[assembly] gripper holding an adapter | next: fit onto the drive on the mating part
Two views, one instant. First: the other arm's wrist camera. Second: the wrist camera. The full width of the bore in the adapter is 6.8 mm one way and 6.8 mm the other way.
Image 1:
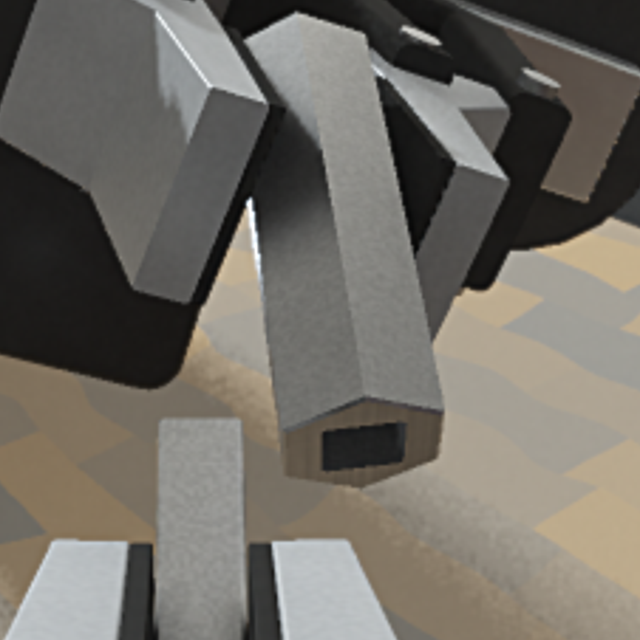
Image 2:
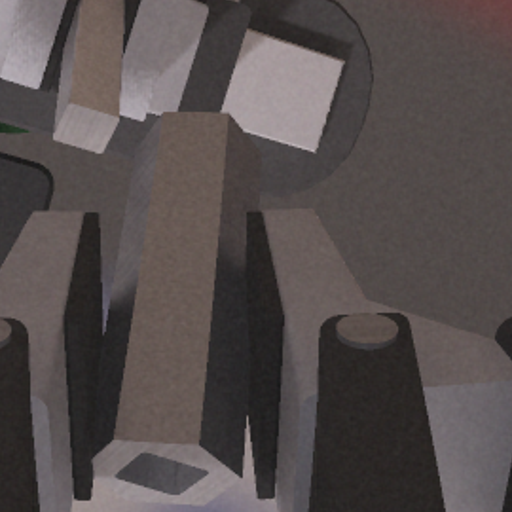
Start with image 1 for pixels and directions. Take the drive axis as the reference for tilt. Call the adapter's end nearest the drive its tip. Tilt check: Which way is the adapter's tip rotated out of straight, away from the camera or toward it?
The tip is rotated 4° away from the camera.
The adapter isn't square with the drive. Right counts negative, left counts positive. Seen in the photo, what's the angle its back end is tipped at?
4°
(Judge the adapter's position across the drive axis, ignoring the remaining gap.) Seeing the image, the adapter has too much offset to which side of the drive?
The right
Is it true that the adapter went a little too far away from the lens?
Yes
